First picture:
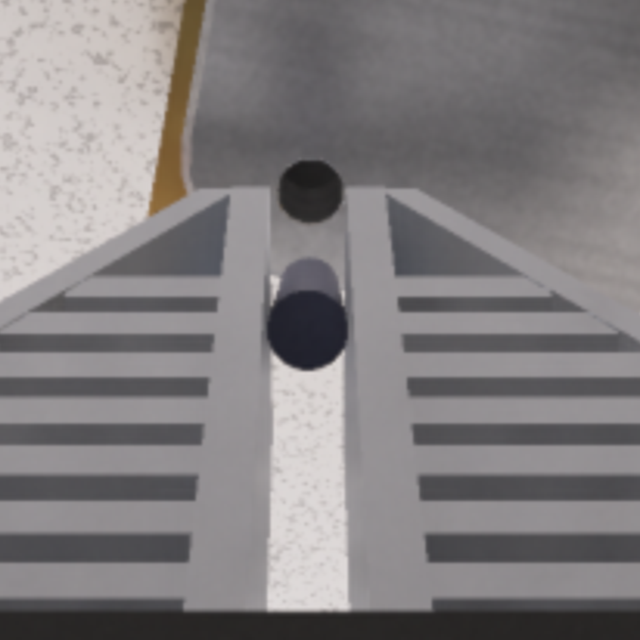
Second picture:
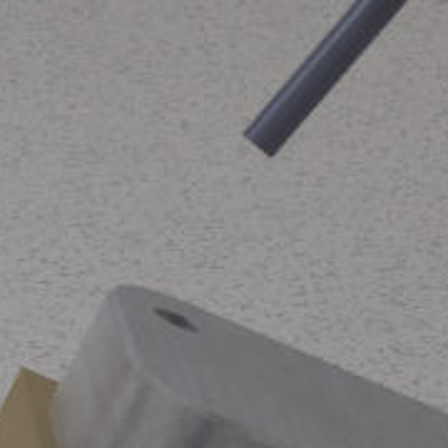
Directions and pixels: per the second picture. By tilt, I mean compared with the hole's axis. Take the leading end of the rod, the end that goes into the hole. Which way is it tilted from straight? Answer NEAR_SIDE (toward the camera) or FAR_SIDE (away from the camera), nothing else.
NEAR_SIDE
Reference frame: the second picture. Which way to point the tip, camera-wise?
Away from the camera.
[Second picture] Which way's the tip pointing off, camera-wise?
Toward the camera.
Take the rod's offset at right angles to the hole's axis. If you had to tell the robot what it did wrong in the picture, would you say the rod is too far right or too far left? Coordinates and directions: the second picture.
I'd say it's too far left.
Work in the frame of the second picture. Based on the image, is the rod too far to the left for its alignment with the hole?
Yes
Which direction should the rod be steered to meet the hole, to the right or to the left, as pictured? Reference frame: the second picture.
It should be steered to the right.
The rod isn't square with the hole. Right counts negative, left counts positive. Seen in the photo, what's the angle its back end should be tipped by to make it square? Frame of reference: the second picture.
14°
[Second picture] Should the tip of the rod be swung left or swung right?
It should be swung right.
